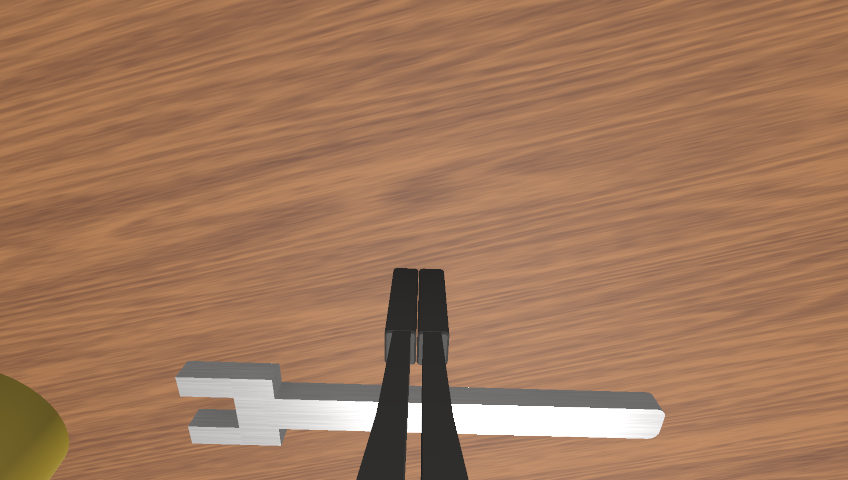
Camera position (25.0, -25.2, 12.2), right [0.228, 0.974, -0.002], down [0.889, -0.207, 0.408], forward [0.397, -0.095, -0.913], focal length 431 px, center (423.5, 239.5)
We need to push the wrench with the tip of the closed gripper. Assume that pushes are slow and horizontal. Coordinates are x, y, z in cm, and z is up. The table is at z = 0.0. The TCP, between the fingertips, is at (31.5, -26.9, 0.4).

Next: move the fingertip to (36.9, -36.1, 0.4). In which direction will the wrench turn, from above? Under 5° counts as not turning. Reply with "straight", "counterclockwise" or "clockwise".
counterclockwise

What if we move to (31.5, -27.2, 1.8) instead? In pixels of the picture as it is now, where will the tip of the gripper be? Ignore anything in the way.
(407, 309)

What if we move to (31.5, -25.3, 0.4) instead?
(467, 272)

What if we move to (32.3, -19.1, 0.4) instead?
(674, 254)
